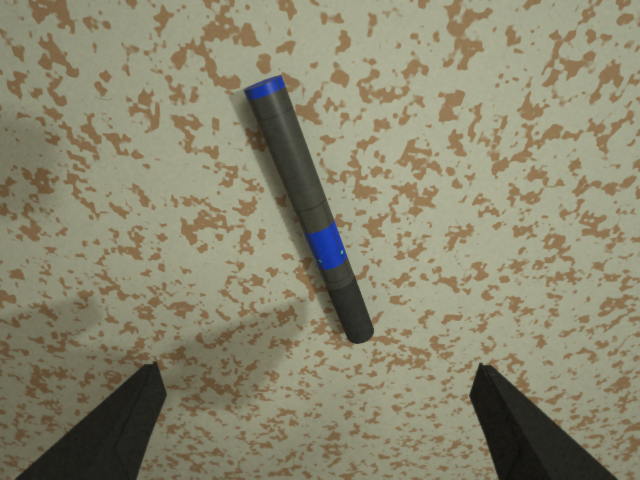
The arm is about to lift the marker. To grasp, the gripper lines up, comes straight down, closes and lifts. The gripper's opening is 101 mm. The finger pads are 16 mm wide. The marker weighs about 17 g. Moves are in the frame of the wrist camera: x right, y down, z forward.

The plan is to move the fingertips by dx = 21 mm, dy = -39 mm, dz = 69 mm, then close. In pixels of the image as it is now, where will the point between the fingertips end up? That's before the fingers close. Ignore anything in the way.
(359, 252)

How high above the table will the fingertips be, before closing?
5 mm

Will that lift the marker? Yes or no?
Yes

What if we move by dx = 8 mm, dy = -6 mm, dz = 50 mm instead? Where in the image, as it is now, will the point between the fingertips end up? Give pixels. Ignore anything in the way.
(336, 324)

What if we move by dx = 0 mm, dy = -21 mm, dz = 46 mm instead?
(318, 293)

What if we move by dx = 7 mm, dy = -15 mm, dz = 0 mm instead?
(338, 334)

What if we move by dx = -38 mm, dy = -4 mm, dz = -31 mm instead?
(158, 408)
